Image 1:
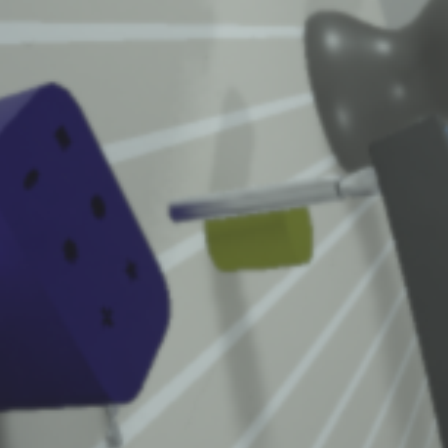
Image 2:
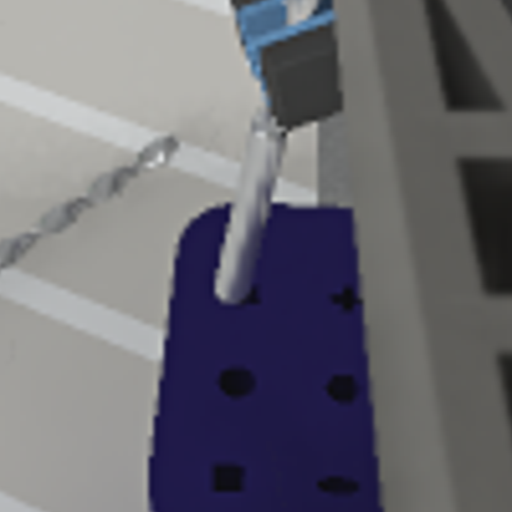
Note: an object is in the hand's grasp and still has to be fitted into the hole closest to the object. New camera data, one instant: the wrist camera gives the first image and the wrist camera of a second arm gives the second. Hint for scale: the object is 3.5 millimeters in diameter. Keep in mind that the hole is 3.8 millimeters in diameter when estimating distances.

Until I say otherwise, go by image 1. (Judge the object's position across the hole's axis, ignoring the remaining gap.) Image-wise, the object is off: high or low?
Low

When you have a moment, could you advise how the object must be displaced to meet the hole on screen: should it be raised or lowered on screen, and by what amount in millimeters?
Raised, 2.8 mm

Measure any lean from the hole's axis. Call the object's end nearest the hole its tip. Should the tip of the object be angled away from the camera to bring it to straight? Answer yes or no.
no

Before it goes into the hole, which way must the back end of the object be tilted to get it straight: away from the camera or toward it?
The back end must be tilted 9° away from the camera.

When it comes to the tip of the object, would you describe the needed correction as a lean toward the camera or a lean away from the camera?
Toward

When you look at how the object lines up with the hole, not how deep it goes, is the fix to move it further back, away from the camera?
No

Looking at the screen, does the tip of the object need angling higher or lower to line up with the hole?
Lower
